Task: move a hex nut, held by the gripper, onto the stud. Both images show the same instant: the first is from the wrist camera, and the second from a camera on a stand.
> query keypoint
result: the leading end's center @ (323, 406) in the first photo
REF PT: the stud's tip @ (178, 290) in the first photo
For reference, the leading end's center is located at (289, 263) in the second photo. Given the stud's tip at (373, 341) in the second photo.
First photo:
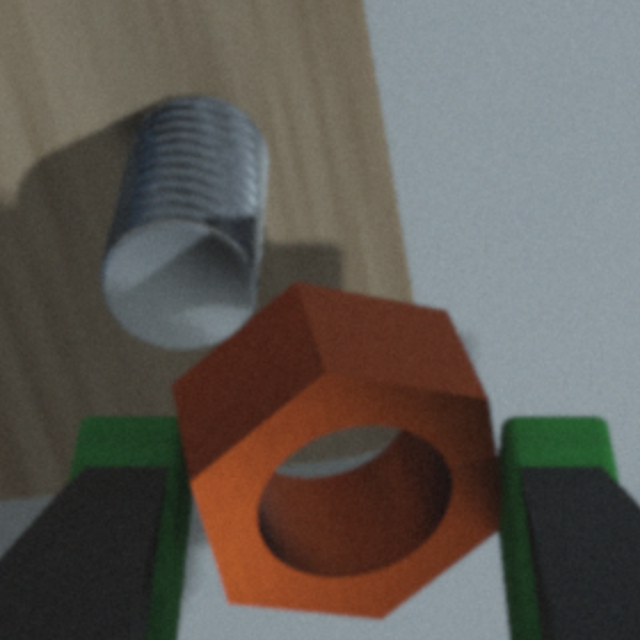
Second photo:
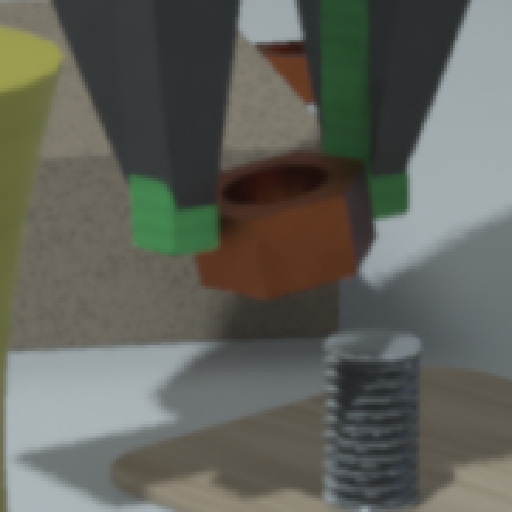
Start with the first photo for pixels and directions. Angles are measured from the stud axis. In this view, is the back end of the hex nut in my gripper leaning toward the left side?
No
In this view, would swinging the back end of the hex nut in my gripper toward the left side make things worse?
No
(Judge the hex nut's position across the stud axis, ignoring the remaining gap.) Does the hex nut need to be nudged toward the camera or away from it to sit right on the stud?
Toward it
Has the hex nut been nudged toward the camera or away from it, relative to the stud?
Away from it
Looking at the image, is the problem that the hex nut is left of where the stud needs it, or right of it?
It's right of it.
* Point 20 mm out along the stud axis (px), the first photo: (149, 467)
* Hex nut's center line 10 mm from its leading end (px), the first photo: (355, 502)
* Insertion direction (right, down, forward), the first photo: [0.00, -0.55, 0.83]
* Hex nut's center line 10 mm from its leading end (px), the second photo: (275, 185)
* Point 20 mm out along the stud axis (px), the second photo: (376, 180)
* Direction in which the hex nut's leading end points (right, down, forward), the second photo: [0.22, 0.89, 0.40]
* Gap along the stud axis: 11 mm
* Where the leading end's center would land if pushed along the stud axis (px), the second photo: (289, 351)
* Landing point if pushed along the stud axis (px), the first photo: (325, 314)
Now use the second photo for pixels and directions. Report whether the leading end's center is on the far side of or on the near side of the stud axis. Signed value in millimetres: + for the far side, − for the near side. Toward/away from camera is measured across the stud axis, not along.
-5
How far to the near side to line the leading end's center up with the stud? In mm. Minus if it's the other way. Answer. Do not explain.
-5
